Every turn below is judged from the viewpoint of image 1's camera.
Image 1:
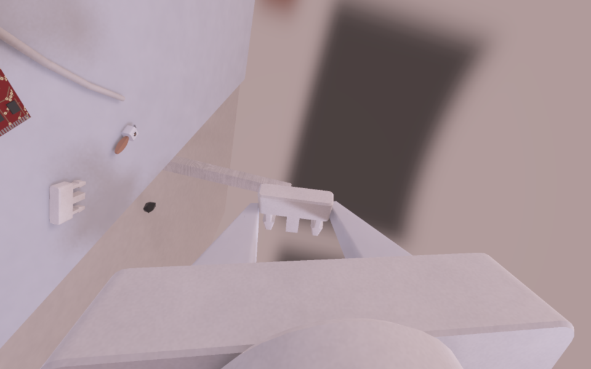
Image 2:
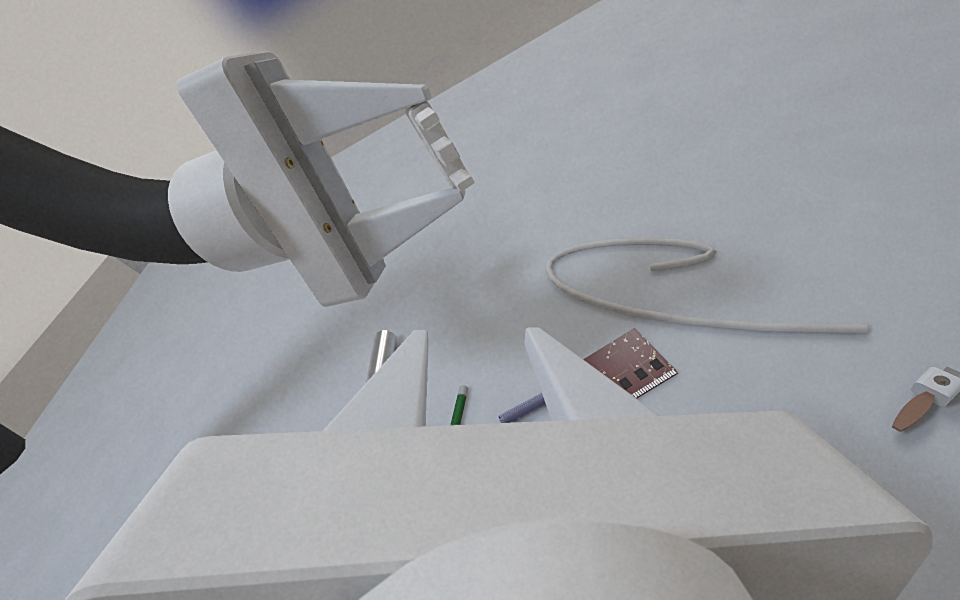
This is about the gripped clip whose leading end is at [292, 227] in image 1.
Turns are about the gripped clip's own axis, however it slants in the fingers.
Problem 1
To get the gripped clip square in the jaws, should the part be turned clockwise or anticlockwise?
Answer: anticlockwise
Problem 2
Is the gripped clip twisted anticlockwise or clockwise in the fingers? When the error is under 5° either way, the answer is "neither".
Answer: clockwise
